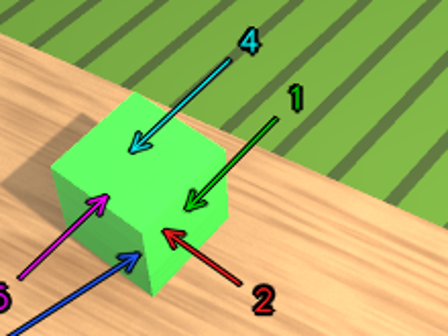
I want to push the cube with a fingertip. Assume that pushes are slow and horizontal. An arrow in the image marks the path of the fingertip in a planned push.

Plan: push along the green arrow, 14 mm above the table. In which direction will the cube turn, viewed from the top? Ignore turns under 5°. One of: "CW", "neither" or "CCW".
CW
